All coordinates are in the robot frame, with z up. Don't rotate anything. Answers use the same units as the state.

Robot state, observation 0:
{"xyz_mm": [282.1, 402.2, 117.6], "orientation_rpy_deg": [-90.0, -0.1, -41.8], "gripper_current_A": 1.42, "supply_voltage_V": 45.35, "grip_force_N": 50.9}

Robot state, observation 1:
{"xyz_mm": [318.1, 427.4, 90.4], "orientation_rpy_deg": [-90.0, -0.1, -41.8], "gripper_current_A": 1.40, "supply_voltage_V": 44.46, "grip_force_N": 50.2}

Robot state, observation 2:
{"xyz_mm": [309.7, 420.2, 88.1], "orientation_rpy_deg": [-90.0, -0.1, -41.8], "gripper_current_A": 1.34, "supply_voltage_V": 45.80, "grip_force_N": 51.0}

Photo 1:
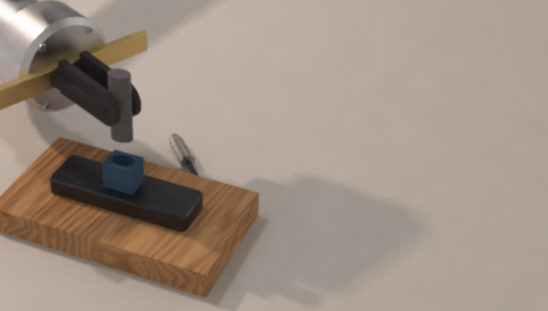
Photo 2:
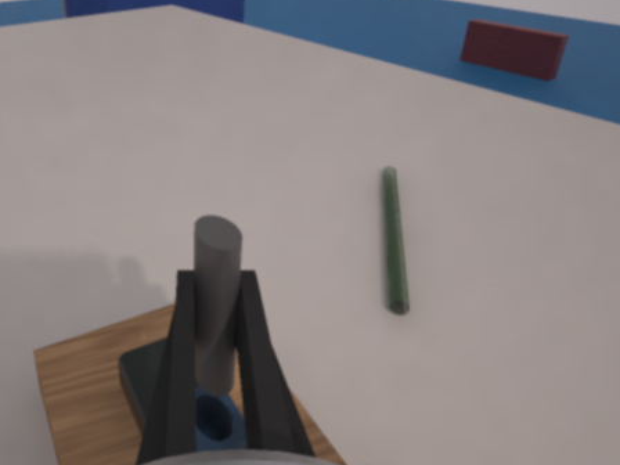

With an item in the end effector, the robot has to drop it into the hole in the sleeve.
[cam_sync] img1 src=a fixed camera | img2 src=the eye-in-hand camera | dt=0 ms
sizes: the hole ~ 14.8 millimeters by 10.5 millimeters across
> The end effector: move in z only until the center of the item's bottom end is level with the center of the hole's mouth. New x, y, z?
[309.7, 420.2, 71.3]
